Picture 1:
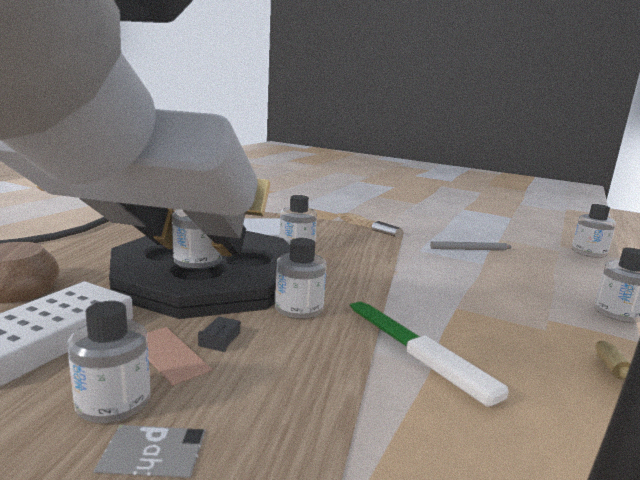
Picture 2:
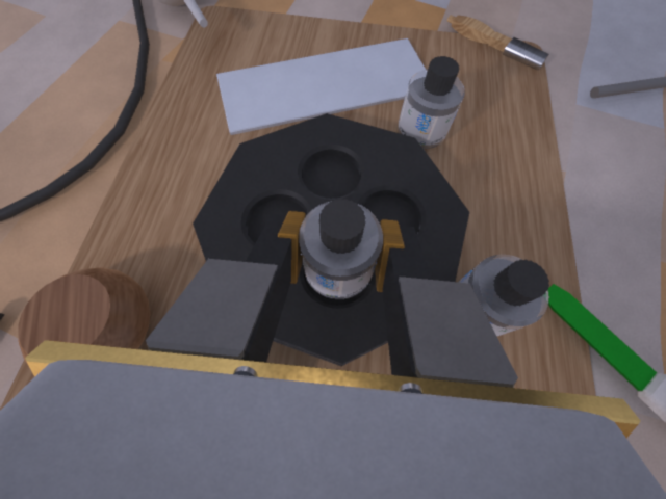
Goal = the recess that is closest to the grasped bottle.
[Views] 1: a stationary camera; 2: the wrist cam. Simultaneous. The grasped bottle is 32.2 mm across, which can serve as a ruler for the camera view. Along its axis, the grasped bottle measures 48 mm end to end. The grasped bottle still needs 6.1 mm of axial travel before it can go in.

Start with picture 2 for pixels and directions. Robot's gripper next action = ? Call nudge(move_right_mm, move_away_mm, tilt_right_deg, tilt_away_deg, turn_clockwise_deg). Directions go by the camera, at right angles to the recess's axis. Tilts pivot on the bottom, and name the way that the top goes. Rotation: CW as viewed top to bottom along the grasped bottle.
nudge(-0.2, 0.4, 0, 0, 0)
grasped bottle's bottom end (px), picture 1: (198, 261)
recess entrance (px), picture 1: (198, 269)
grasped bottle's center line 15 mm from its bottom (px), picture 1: (197, 241)
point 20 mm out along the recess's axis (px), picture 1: (197, 242)
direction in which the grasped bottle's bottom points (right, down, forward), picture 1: [-0.06, 0.94, 0.32]
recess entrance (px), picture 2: (337, 270)
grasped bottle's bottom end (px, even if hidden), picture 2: (338, 267)
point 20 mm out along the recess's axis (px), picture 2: (339, 254)
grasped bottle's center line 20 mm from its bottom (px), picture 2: (339, 250)
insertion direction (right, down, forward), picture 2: [-0.02, 0.40, 0.92]
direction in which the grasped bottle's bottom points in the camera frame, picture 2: [-0.01, 0.40, 0.92]
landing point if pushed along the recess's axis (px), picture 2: (338, 271)
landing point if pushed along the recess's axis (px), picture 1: (198, 269)
